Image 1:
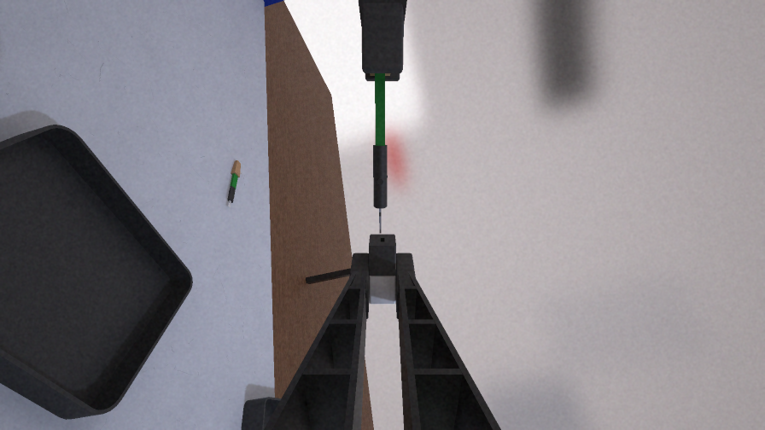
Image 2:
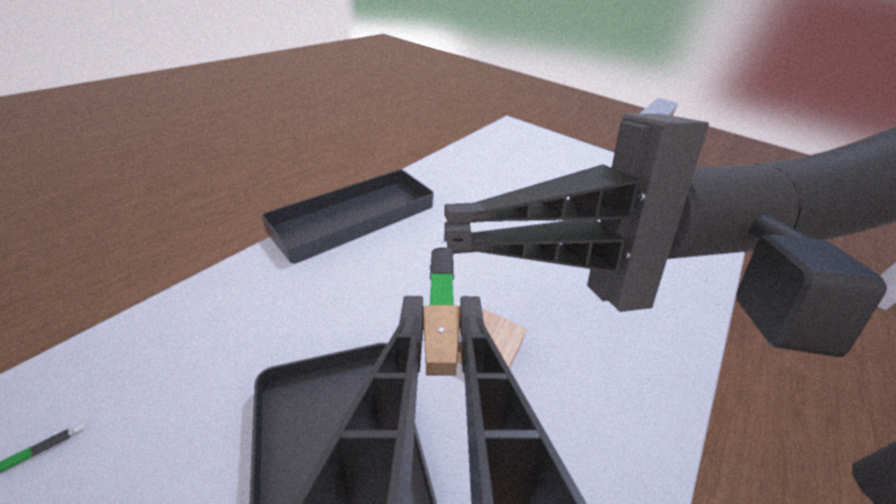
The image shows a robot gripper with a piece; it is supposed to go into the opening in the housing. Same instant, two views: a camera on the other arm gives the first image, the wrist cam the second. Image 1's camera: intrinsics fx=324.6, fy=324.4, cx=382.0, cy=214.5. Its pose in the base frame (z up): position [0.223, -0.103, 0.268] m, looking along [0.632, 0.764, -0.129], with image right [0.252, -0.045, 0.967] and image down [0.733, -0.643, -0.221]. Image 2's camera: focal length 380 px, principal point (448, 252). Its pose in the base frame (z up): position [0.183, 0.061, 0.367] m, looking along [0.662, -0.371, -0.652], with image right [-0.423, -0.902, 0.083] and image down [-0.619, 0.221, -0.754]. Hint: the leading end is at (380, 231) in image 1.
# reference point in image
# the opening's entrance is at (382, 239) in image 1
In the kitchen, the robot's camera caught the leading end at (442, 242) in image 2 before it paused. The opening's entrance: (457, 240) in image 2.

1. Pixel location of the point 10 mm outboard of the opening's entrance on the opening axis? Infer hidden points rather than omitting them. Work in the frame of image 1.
(382, 214)

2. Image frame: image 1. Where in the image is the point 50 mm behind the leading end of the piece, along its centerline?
(380, 101)

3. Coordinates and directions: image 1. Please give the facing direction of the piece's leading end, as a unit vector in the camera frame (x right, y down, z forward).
[0.00, 0.97, 0.26]

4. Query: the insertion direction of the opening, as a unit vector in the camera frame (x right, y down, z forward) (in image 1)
[0.00, 0.97, 0.26]

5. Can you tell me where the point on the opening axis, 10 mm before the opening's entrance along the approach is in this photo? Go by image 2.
(458, 249)

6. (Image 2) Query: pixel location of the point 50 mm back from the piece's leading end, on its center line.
(441, 299)

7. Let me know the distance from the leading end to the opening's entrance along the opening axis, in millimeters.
0.7 mm

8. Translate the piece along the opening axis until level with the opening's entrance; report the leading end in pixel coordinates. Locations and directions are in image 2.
(442, 241)

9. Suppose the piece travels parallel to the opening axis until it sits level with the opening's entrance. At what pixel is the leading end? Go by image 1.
(380, 233)

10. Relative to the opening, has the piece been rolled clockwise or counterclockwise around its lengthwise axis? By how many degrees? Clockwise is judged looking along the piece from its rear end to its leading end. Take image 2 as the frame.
Hard to tell from this view: probably between 22 deg clockwise and 6 deg counterclockwise. I'd look again from closer, or from another side.

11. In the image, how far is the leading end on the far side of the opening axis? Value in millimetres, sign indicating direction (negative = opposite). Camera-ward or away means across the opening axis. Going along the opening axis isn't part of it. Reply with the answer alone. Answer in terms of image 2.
0.5

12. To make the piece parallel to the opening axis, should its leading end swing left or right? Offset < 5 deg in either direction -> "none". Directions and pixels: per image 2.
none

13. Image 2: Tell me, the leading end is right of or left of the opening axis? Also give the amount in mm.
Left, 7.7 mm

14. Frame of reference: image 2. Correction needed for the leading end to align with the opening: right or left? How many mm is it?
Right, 7.7 mm

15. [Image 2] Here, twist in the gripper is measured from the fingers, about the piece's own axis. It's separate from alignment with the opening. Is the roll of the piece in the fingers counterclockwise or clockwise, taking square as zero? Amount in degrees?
Hard to tell from this view: somewhere between 14 deg clockwise and 14 deg counterclockwise. A closer look or another angle would help.
